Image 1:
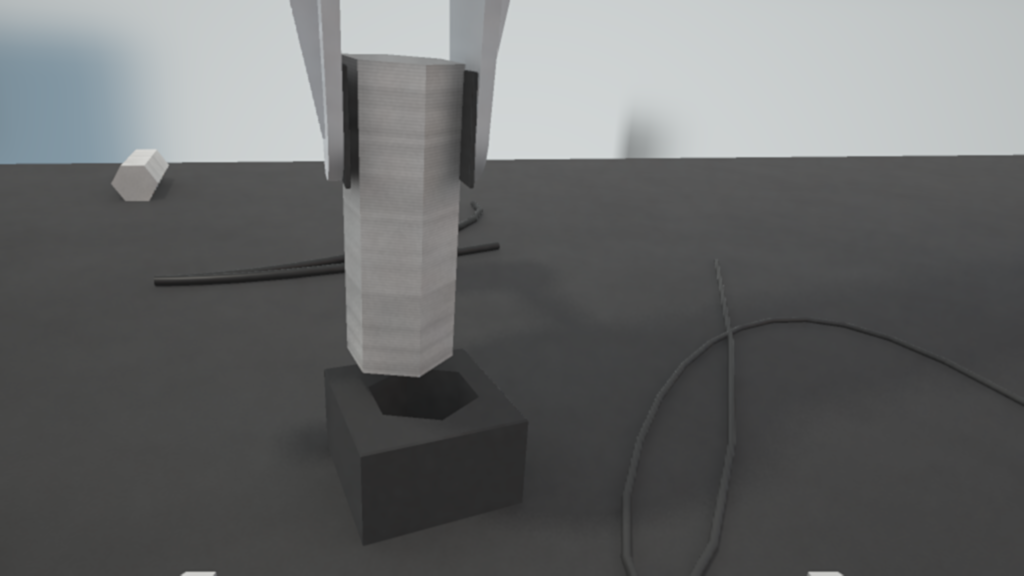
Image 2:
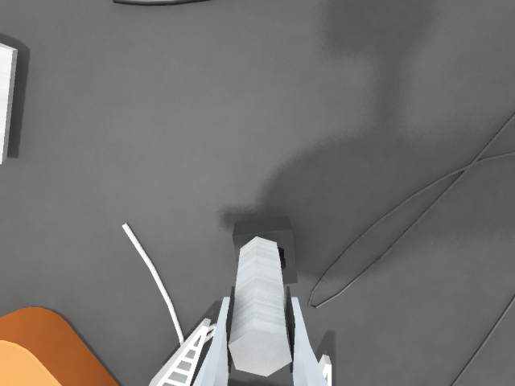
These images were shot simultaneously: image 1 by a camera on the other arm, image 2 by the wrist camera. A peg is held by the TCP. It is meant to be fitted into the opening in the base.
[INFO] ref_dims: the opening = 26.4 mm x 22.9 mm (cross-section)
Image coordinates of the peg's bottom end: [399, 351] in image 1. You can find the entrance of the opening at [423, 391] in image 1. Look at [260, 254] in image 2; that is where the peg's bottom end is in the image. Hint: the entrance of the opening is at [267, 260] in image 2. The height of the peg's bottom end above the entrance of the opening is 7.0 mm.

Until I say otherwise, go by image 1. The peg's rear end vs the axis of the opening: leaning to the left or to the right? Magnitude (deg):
right, 1°
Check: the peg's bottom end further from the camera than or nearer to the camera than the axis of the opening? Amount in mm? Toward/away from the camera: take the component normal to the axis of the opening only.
further, 7.3 mm
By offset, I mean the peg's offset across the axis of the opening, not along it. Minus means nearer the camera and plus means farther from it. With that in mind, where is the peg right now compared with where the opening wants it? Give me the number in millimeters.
+7.3 mm
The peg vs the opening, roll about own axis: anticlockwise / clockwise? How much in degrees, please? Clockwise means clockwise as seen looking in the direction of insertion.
anticlockwise, 3°
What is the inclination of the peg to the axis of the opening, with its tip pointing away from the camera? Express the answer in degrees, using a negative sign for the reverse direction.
+3
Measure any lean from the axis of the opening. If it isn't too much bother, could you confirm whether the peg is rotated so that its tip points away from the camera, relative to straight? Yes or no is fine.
Yes
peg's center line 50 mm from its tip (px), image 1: [401, 142]
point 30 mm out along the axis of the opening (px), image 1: [424, 271]
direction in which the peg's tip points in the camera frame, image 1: [-0.08, 0.92, 0.39]
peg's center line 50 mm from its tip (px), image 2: [260, 319]
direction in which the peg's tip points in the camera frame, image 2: [0.00, -0.36, 0.93]
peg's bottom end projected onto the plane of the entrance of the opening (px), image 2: [260, 248]
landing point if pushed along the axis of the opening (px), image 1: [400, 377]
